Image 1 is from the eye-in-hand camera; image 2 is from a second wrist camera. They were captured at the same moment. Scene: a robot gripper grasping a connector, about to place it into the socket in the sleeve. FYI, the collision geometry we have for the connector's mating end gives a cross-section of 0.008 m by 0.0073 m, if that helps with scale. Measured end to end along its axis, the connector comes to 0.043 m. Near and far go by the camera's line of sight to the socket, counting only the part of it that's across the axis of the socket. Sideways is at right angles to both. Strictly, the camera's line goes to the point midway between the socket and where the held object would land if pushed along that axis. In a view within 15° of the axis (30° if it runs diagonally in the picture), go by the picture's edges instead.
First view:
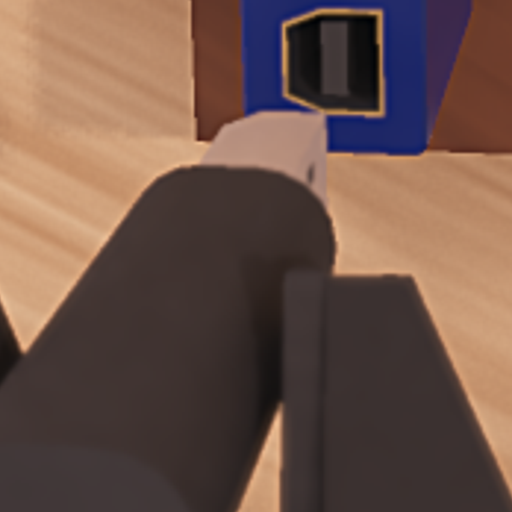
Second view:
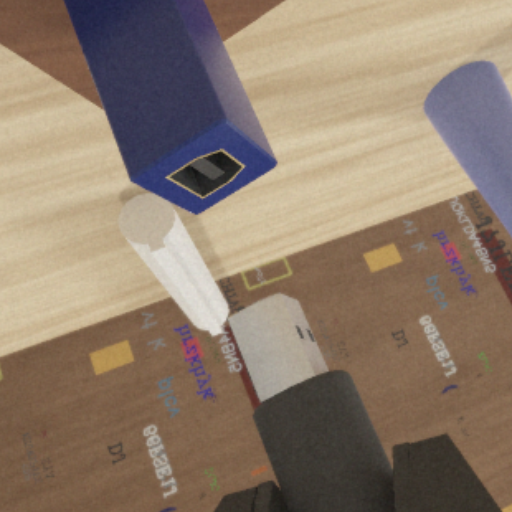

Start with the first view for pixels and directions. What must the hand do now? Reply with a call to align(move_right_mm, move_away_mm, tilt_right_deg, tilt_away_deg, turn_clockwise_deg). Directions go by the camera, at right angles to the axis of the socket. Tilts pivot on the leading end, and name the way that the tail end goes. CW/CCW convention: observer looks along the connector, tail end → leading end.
align(0.0, 0.0, 0, 0, 0)
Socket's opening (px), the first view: [332, 61]
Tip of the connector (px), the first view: [276, 164]
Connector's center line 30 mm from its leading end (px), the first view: [152, 387]
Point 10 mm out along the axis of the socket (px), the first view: [309, 104]
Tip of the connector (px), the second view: [265, 308]
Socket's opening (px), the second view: [209, 173]
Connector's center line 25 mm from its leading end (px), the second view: [341, 490]
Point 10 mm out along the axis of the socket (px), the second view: [233, 232]
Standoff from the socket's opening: 21.9 mm
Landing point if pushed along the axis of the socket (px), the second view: [209, 173]
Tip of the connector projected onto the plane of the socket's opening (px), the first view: [332, 62]
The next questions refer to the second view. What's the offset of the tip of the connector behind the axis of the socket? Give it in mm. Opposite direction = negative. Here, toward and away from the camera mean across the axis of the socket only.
0.0
